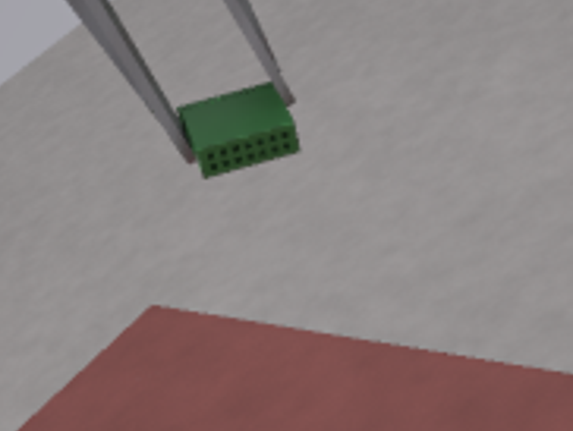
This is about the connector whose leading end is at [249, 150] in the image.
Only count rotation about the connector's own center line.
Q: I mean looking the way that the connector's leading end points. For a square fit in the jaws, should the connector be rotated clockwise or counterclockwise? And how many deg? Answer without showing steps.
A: Clockwise, 17°
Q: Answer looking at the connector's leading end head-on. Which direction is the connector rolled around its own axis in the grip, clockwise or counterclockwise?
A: Clockwise
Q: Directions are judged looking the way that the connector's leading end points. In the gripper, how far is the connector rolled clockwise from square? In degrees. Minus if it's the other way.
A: -17
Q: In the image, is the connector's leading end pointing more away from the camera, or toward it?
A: Toward
